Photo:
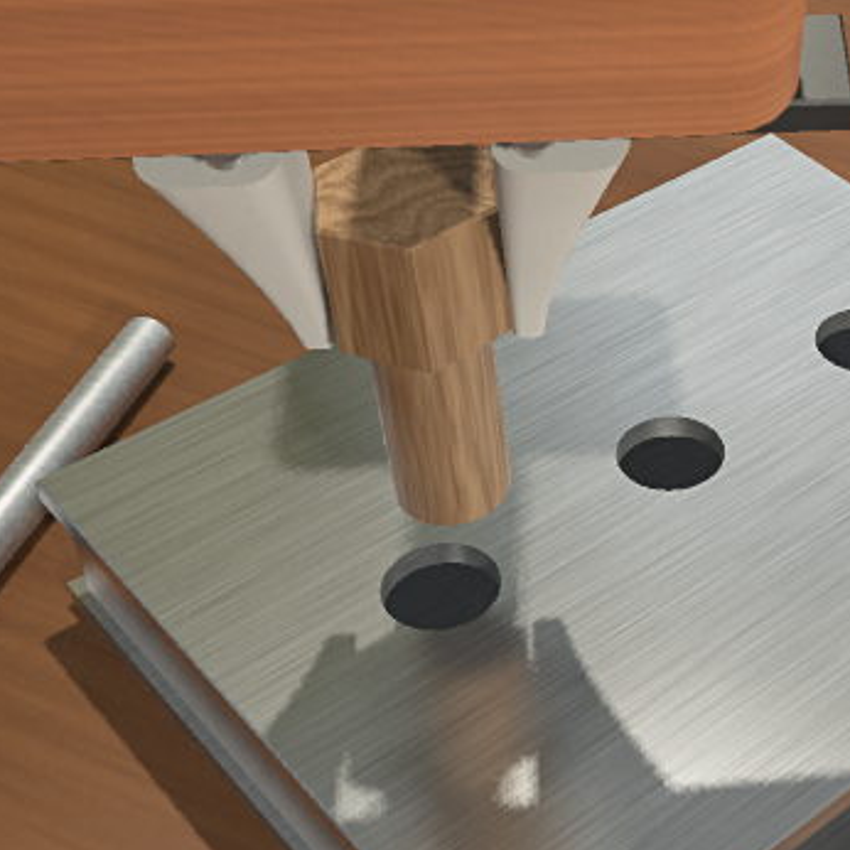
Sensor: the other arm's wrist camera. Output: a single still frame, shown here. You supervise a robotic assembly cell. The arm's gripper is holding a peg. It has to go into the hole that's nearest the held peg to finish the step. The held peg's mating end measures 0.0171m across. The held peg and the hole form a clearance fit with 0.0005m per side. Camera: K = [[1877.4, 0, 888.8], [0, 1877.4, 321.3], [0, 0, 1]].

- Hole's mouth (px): (440, 585)
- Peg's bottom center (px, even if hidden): (454, 488)
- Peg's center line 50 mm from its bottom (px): (411, 229)
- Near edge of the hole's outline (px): (446, 629)
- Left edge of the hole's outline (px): (380, 594)
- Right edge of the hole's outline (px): (500, 576)
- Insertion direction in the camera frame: [-0.06, 0.77, 0.63]
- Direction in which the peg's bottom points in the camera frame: [-0.04, 0.74, 0.67]

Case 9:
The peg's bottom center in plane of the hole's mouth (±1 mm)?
No
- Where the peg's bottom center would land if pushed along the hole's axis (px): (463, 565)

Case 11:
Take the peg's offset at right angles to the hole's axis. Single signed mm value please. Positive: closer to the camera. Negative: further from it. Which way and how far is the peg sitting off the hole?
-3.6

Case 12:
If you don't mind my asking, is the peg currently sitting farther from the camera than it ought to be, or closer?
farther

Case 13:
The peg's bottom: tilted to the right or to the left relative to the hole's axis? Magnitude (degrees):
Right, 2°

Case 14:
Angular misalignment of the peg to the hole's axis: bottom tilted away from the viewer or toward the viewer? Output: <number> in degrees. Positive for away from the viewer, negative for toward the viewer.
3
